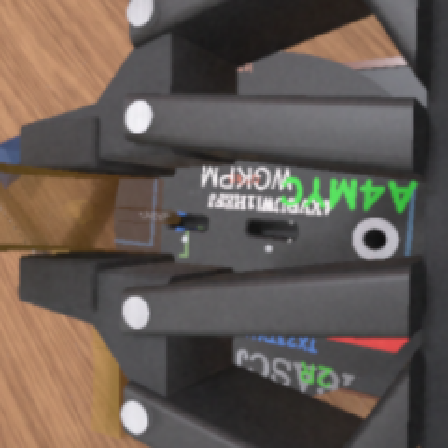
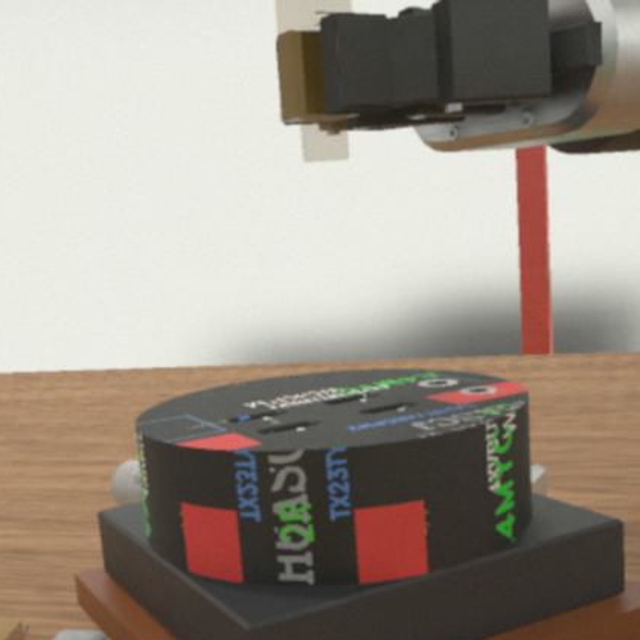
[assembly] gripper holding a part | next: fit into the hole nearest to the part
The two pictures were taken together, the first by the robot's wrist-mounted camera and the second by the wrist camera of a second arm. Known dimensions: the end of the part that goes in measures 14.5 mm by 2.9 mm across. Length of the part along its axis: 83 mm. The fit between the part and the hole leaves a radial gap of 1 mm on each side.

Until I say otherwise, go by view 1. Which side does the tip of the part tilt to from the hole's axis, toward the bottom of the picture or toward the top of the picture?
Down
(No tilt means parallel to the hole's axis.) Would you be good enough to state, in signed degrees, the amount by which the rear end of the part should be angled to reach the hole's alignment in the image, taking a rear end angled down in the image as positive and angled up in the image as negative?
+2°
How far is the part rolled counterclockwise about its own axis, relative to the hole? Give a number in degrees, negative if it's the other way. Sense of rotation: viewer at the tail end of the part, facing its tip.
2
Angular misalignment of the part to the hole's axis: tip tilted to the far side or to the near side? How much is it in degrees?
0°
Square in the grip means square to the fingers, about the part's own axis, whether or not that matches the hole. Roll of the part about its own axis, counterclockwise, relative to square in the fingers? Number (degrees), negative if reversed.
-1
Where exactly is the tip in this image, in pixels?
[153, 216]
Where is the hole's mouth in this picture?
[270, 229]
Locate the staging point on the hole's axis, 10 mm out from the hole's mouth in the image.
[258, 230]
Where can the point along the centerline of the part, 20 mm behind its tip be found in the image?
[96, 213]
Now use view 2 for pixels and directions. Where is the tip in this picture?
[326, 160]
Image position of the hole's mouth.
[351, 398]
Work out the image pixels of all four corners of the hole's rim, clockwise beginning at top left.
[323, 402], [370, 393], [379, 395], [331, 404]
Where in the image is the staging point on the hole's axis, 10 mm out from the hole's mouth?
[349, 365]
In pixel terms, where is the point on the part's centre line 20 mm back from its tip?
[320, 87]
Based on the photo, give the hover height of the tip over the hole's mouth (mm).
69
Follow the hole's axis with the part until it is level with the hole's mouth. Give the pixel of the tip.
[343, 397]
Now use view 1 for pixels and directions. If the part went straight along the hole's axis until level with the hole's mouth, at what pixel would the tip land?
[270, 217]
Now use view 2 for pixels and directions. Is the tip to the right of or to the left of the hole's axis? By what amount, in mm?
2 mm left
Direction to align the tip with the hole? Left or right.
Right
